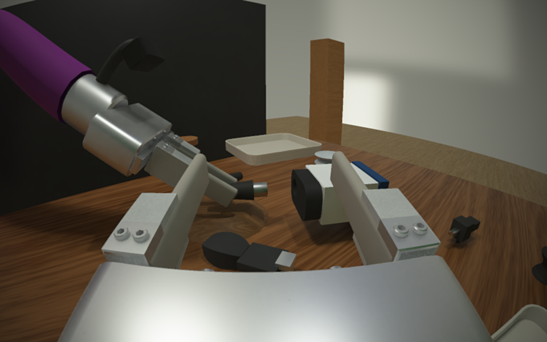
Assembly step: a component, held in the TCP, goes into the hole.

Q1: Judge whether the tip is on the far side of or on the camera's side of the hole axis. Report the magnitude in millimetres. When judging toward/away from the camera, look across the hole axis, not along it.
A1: Can't tell exactly from this view: somewhere between 4.0 mm to the camera's side and 16.0 mm to the far side. A closer look or another angle would help.
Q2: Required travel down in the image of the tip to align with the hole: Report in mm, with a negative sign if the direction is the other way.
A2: -0.4
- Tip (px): (266, 189)
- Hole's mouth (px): (294, 187)
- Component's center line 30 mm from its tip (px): (238, 190)
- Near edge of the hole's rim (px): (296, 186)
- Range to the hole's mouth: 25.5 cm
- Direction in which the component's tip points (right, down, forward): [0.99, -0.05, 0.13]
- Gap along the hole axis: 27.7 mm
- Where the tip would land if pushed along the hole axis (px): (292, 187)
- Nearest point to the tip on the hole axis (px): (268, 188)
